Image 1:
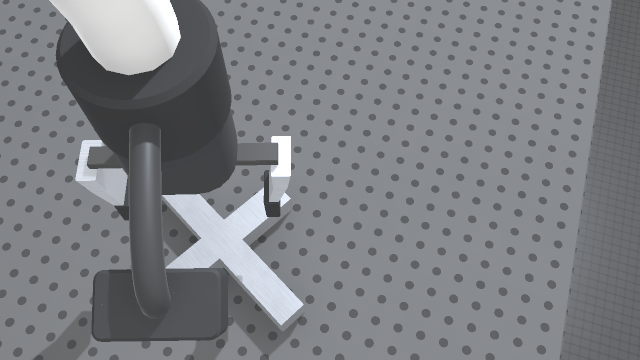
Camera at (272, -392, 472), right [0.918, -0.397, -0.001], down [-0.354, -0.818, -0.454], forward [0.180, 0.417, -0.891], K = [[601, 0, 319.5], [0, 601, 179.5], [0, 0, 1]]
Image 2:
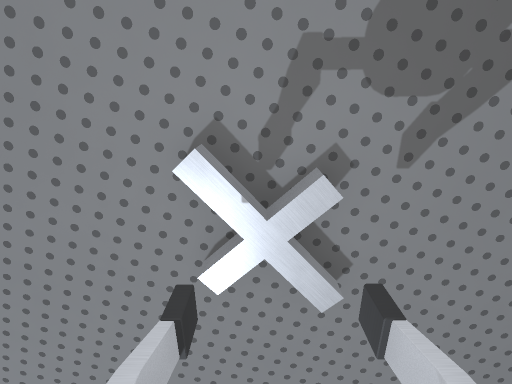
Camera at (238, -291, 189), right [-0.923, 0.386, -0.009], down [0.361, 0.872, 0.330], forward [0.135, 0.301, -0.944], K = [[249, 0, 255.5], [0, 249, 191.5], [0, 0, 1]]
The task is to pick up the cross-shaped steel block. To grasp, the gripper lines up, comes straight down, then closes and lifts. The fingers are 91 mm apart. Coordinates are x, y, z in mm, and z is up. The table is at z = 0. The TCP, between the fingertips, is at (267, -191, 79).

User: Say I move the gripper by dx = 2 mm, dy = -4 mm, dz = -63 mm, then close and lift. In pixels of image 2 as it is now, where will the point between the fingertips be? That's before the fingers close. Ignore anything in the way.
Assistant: (267, 240)

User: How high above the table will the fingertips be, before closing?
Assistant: 16 mm

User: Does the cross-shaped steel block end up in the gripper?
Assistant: Yes.
